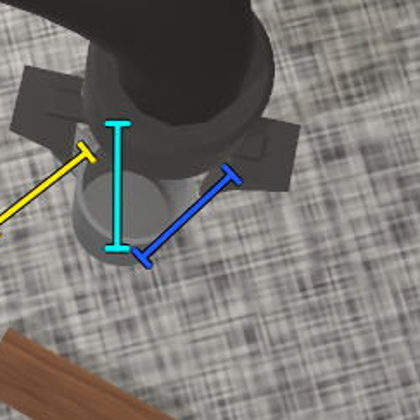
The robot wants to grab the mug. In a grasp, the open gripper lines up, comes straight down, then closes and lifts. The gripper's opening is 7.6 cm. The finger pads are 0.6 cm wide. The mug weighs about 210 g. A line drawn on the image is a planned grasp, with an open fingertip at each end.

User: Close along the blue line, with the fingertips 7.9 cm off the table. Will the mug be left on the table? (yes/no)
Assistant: yes
